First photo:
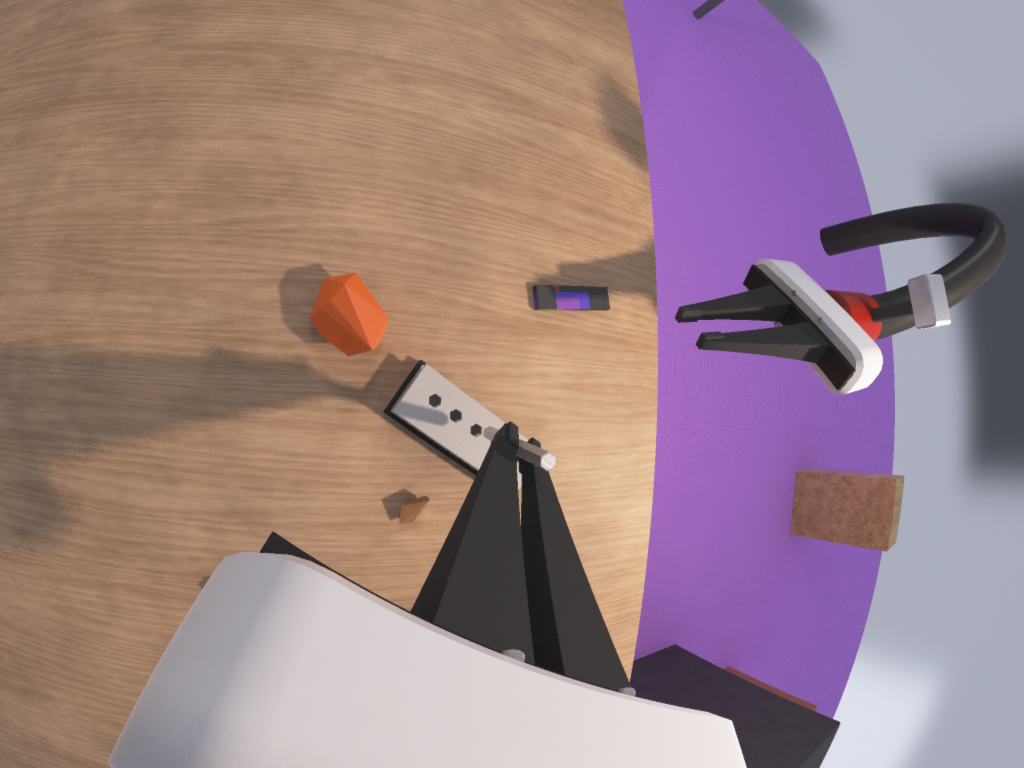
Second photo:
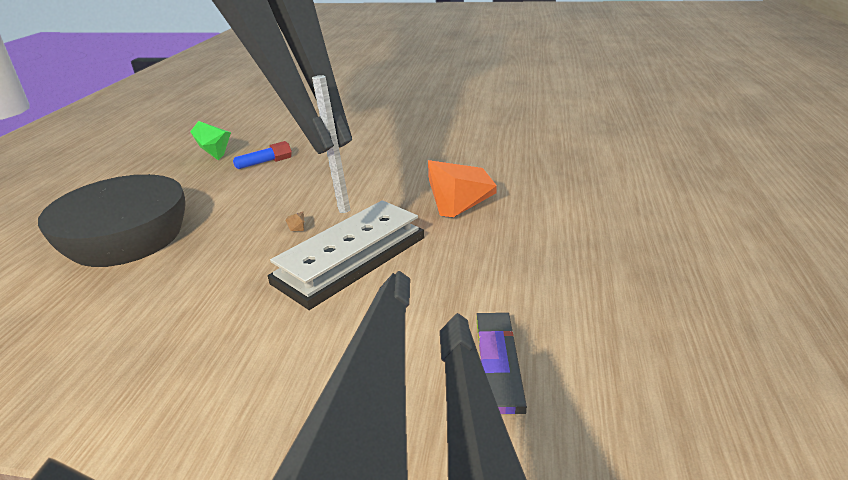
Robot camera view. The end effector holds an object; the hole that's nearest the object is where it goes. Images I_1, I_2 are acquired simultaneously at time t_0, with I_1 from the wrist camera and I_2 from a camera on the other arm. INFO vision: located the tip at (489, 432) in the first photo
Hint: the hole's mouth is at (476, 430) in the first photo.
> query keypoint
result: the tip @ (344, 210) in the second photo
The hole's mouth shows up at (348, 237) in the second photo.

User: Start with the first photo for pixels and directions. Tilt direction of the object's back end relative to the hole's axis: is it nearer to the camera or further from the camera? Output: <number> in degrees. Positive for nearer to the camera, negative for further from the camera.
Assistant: +4

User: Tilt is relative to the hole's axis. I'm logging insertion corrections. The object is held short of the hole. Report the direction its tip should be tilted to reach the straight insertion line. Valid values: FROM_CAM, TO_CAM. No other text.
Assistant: TO_CAM

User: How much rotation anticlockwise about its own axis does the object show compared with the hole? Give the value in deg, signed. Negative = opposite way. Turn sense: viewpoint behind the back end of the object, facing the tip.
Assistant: 0

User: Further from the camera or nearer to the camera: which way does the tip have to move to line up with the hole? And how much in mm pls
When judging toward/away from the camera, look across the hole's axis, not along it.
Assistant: 0.6 mm nearer

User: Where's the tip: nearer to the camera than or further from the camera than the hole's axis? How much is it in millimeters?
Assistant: 0.6 mm further
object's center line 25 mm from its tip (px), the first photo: (503, 440)
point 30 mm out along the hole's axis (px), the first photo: (495, 433)
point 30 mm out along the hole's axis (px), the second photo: (343, 194)
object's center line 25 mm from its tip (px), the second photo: (336, 171)
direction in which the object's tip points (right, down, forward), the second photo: [0.11, 0.88, 0.45]
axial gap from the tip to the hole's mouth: 19.4 mm
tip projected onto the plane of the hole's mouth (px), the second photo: (348, 238)
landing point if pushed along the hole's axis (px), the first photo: (477, 430)

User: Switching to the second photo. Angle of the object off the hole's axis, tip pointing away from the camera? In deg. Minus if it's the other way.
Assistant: -6

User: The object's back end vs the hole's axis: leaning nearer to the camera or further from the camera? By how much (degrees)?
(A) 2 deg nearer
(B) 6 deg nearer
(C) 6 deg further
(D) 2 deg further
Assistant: C

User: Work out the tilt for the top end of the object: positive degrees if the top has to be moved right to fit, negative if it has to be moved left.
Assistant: +3°
